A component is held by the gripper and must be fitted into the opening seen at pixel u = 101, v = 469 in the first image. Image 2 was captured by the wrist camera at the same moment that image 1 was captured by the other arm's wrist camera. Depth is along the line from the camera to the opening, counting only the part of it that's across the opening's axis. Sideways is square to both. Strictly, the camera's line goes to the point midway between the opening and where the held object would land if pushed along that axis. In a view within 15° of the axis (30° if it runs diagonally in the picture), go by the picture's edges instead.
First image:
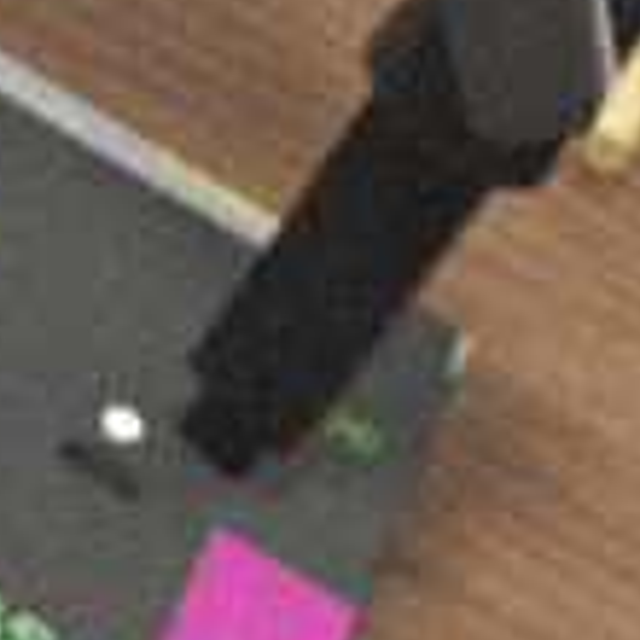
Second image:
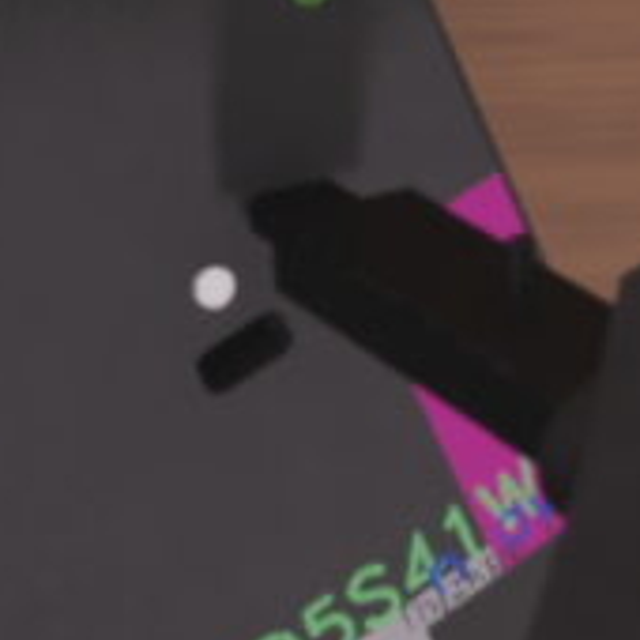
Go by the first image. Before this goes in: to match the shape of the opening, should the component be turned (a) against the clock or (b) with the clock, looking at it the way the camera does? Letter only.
a

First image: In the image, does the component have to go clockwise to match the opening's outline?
No.

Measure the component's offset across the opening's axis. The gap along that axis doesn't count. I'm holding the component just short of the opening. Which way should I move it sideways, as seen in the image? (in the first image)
Left.

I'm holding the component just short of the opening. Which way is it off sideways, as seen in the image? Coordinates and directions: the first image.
Right.

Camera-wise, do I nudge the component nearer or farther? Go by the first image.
nearer

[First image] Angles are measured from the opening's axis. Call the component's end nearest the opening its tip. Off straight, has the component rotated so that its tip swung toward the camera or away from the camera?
Away from the camera

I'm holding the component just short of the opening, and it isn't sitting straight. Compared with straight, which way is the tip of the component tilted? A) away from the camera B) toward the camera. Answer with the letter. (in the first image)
A
